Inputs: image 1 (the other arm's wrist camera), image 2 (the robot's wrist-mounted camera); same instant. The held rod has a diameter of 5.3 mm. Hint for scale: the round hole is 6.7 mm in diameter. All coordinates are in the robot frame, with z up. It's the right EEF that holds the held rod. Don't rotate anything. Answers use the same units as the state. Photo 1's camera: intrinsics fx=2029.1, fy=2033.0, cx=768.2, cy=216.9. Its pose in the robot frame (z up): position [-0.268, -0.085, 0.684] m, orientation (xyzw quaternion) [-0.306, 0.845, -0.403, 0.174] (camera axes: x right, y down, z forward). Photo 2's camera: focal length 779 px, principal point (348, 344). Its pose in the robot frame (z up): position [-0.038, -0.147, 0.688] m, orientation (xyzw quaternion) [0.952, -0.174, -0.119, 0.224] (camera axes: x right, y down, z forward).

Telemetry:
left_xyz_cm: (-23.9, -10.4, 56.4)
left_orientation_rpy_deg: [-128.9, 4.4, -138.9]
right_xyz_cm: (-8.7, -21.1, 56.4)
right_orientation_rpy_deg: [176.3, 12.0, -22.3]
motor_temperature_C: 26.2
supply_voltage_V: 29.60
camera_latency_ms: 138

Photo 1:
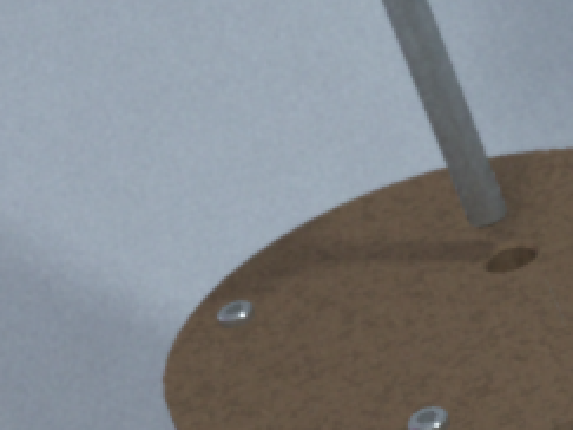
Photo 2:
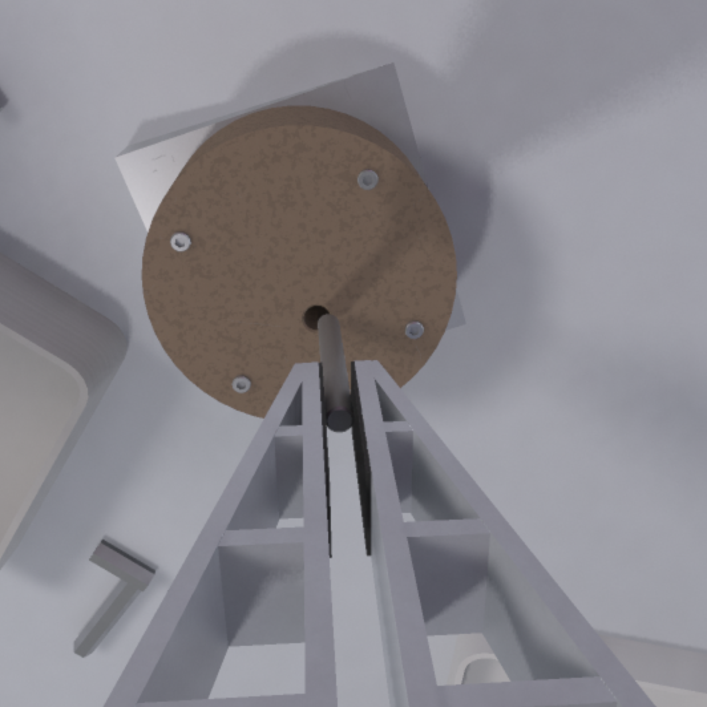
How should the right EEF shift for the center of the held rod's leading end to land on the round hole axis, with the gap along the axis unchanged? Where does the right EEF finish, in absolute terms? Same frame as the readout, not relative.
(-9.0, -21.1, 56.5)
